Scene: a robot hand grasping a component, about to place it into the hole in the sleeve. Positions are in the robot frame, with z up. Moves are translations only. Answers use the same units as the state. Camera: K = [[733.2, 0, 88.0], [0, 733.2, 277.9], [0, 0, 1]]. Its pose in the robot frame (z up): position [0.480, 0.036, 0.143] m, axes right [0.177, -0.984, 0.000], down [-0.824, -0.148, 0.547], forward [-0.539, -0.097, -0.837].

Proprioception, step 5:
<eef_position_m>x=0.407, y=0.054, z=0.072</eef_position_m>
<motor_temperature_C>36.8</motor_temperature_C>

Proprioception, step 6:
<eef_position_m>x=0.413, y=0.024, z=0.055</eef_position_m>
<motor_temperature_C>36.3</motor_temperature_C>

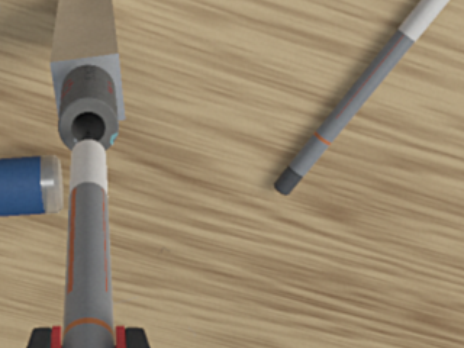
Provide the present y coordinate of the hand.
0.024 m

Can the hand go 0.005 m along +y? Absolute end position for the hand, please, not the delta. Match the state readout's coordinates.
x=0.413, y=0.029, z=0.055

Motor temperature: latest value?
36.3 C
